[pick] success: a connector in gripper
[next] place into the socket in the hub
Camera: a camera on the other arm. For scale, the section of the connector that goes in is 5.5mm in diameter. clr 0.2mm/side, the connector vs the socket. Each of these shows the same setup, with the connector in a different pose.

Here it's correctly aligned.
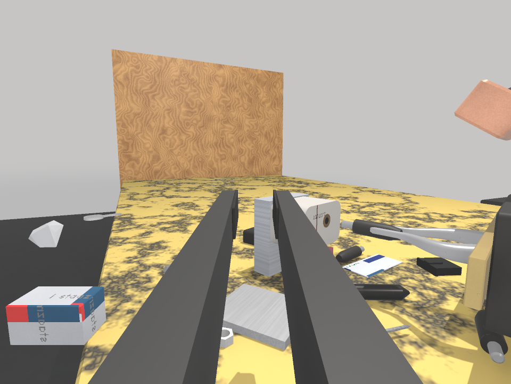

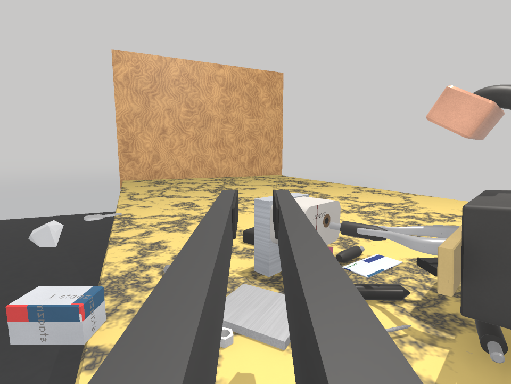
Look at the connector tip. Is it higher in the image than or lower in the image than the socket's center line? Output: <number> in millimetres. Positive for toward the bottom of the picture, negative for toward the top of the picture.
3.2

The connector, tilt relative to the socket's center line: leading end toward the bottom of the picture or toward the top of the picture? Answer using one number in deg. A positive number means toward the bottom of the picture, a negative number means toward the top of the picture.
1

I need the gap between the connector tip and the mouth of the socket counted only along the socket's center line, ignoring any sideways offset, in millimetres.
3.1 mm

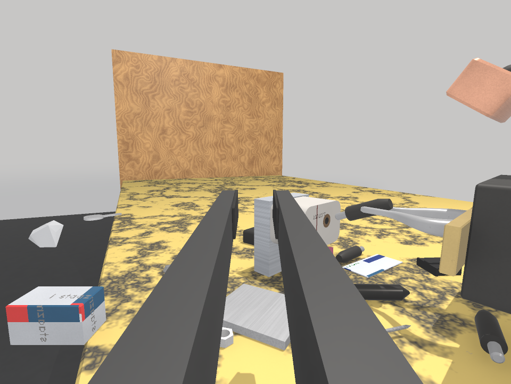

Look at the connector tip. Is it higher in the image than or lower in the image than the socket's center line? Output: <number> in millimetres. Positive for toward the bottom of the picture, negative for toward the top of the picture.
-4.4

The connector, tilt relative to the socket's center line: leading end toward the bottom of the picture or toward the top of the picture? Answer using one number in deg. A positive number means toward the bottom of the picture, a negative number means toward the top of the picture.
21

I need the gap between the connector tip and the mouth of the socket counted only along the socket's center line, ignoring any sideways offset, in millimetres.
8.5 mm

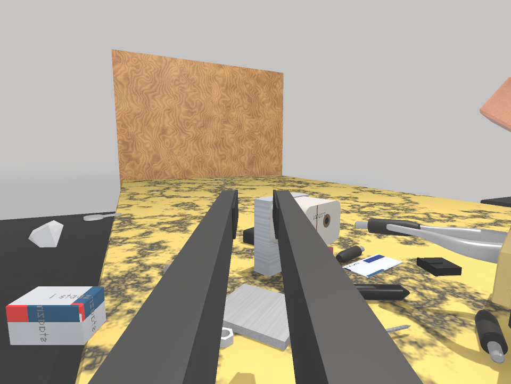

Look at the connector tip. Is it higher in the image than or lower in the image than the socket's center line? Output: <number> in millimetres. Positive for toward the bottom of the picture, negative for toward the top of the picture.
-1.2

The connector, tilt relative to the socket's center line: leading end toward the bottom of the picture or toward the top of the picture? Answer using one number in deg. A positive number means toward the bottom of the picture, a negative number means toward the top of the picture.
6

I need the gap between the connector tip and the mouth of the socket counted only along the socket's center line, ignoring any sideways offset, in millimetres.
23.0 mm

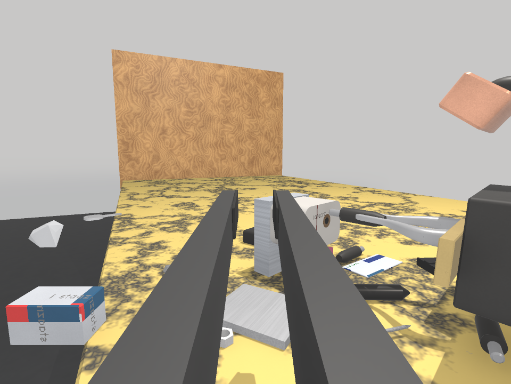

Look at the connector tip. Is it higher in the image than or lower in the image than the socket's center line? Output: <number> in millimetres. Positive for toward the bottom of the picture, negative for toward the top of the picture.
-7.5

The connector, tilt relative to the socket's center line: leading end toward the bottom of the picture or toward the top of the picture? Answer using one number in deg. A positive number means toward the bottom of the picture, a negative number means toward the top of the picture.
0

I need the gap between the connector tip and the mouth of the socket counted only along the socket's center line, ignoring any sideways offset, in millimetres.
2.3 mm

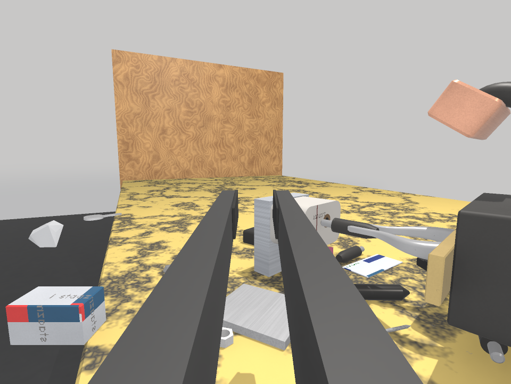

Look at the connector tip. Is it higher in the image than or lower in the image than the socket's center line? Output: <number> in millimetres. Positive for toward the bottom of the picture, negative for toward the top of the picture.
2.0

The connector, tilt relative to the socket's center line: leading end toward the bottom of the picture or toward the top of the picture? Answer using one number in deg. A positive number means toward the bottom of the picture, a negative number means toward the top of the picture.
0

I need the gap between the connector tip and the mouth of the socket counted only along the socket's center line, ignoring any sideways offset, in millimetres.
1.3 mm
